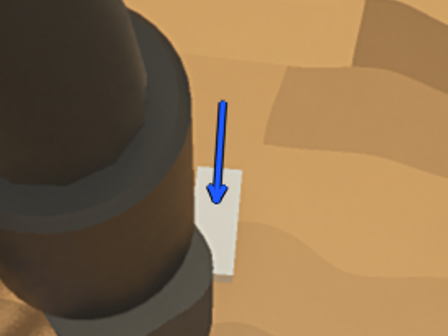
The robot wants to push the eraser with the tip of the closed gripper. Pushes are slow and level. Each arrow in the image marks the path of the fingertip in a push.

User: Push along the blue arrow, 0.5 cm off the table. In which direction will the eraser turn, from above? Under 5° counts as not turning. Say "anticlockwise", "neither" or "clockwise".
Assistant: neither
